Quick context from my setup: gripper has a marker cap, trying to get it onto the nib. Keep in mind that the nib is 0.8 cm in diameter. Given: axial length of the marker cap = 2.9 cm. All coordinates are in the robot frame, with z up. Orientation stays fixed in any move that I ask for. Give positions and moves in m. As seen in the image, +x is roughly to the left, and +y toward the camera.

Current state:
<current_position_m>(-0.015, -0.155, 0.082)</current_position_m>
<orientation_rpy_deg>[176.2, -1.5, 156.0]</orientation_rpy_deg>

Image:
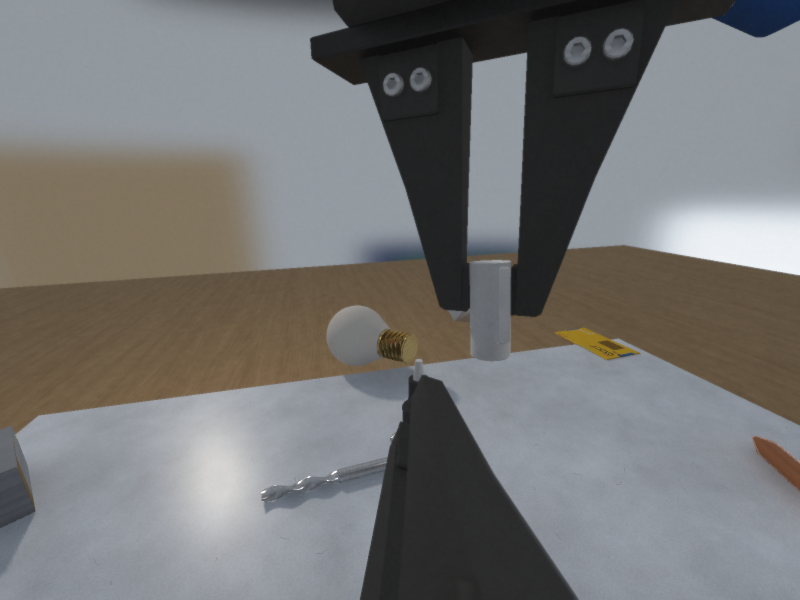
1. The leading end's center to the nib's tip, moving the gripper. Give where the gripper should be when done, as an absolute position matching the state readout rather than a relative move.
(0.007, -0.164, 0.076)
